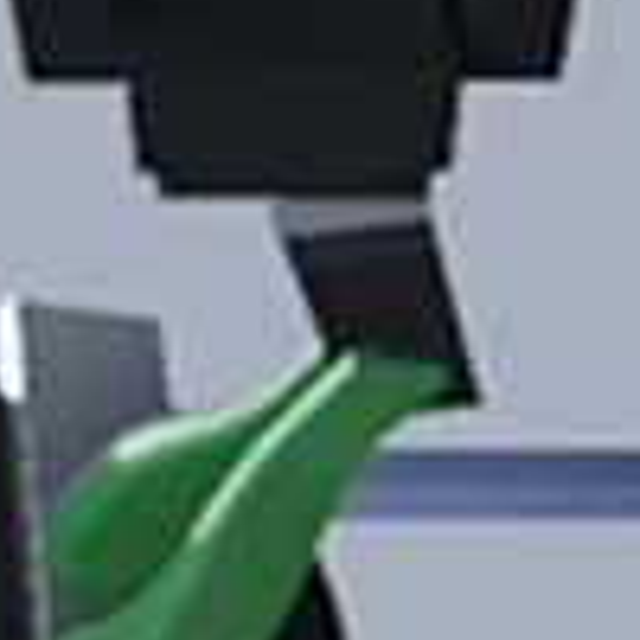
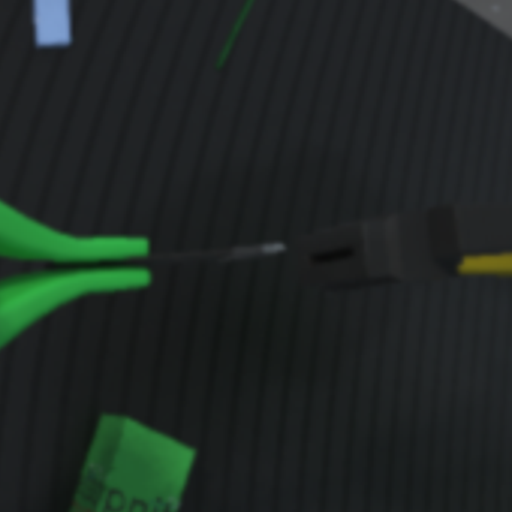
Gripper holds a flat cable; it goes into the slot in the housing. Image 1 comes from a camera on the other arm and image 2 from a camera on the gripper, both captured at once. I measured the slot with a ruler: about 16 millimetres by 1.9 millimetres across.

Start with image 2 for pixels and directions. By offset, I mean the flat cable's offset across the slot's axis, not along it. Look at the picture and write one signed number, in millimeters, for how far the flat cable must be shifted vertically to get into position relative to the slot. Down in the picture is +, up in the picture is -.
+1.6 mm

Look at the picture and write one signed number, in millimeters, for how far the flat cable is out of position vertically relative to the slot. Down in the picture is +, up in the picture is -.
-1.6 mm

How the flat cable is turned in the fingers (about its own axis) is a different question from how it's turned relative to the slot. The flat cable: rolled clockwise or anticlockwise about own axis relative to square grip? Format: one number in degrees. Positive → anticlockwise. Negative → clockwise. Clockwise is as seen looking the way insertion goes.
7.0

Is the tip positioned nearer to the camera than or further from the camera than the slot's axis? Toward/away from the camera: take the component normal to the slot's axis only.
further

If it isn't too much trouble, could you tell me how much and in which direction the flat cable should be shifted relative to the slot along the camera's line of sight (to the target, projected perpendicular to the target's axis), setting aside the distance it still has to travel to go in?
5.0 mm toward the camera

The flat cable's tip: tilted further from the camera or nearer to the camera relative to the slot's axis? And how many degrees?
11.5° nearer

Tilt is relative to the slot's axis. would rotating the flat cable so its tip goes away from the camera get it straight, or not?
yes
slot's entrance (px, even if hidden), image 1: (294, 155)
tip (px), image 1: (345, 199)
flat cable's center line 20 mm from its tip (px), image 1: (381, 305)
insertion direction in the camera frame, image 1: [0.01, -0.52, -0.85]
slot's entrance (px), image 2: (329, 256)
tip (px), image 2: (270, 251)
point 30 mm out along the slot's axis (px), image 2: (191, 264)
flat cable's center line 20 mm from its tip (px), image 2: (171, 258)
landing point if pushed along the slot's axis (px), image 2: (314, 248)
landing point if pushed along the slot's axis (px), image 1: (347, 136)

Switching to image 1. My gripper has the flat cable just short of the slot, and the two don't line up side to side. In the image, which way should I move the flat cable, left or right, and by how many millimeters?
Left, 4.8 mm

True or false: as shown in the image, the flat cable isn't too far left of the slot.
True
